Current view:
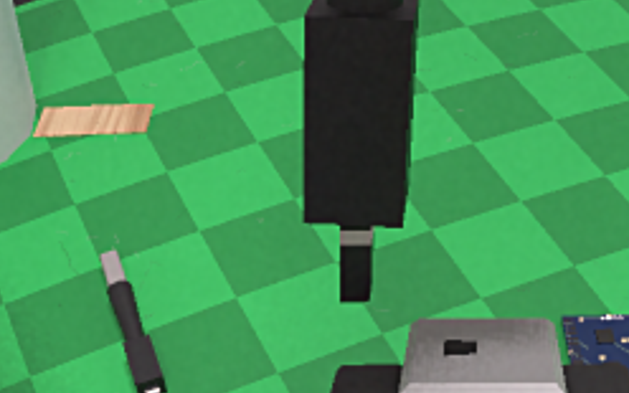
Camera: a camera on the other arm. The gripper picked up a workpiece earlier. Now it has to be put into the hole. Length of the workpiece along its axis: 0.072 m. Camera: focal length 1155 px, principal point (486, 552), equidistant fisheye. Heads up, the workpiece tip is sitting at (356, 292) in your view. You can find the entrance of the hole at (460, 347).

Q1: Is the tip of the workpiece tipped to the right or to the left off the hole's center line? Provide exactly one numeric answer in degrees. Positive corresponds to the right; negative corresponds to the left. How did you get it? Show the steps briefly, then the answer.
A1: Tip at (356, 292)
20 mm back along its center line: (361, 89)
If it were straight, that would be at (348, 76)
The difference has a component of 15.2 px to the right
At about 11.84 px/mm, that's 15.2 / 11.84 = 1.3 mm
Its back end leans asin(1.3 / 20) = 4° that way, so its tip points to the left
=> -4
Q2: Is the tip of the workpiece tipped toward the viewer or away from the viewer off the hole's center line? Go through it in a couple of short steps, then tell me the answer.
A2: If it were straight, the workpiece would be seen about 73° from end-on
It's seen about 59° from end-on
Its back end leans 73 - 59 = 14° toward the viewer, so its tip points away from the viewer
=> Away
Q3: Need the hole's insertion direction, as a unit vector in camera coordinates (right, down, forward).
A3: [0.00, 0.86, 0.50]
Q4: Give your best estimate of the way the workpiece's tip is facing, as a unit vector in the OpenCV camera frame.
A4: [-0.08, 0.72, 0.69]
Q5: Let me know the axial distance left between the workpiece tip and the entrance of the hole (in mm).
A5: 5.5
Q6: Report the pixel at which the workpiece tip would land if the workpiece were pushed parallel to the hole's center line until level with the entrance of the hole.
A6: (358, 349)
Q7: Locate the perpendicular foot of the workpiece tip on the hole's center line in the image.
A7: (459, 291)
